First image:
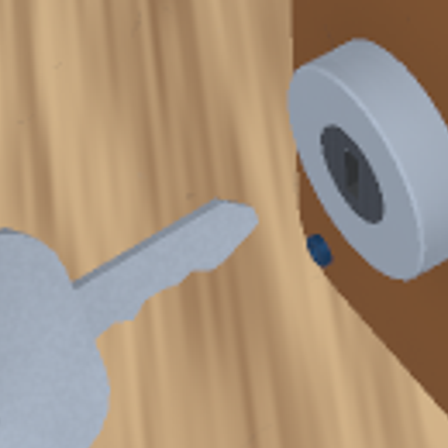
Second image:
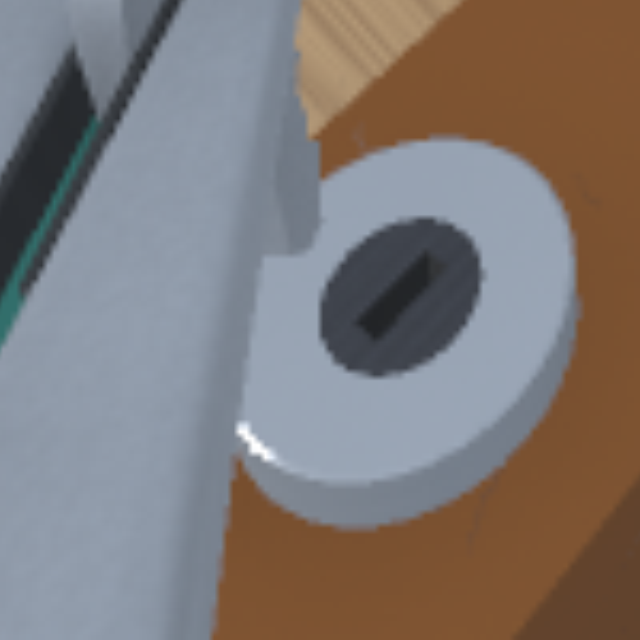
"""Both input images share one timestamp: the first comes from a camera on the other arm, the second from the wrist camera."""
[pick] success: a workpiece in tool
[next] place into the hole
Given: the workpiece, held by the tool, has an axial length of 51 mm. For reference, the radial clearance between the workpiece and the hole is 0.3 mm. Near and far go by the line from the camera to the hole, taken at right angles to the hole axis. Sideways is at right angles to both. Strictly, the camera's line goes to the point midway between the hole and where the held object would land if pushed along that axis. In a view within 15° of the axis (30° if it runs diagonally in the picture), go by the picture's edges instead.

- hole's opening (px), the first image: (352, 174)
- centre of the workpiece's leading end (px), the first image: (251, 213)
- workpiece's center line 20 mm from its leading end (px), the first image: (102, 301)
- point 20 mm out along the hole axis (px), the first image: (207, 253)
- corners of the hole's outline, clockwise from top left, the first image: (345, 146), (358, 161), (359, 201), (346, 187)
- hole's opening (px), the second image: (401, 294)
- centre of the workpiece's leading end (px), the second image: (302, 235)
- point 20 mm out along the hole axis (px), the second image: (378, 155)
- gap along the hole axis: 15.2 mm
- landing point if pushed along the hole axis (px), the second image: (324, 339)
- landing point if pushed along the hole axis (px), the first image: (362, 153)
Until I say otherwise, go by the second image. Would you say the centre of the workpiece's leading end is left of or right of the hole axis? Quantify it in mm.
6.1 mm left
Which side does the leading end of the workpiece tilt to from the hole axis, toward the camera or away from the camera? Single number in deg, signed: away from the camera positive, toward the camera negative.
-2
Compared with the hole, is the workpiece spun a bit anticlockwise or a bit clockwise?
anticlockwise
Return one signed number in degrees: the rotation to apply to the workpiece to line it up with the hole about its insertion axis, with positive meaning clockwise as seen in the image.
31
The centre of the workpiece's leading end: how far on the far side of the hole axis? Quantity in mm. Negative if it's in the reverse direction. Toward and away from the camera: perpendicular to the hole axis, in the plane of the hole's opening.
-0.9
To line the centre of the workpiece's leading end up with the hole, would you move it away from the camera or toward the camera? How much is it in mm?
0.9 mm away
